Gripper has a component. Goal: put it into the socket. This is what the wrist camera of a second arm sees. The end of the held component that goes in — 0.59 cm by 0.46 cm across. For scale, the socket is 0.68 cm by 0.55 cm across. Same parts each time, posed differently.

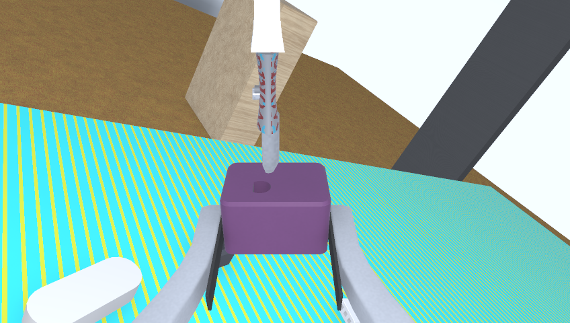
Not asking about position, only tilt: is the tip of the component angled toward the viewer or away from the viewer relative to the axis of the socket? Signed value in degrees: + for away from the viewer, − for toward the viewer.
-2.9
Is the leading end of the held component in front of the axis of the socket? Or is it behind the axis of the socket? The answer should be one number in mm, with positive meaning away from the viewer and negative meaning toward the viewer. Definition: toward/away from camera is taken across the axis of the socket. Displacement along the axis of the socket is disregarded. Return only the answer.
-6.4
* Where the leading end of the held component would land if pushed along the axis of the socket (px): [269, 198]

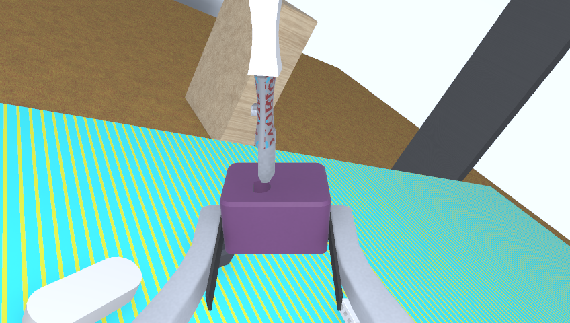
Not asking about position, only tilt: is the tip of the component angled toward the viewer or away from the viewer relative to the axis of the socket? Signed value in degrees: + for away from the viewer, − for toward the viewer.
-2.2
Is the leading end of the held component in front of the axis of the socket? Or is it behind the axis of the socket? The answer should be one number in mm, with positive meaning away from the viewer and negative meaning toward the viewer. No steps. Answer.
-0.4
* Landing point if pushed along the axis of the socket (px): [265, 187]

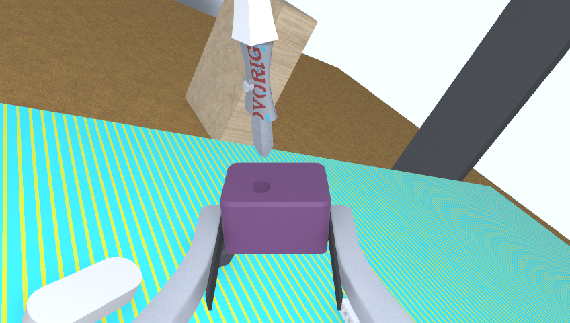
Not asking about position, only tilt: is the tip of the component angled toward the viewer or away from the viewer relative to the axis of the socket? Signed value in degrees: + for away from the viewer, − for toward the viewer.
3.4
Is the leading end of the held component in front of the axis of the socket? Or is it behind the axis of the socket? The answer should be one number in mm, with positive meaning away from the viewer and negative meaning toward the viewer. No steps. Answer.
-0.9
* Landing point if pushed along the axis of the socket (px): [264, 188]
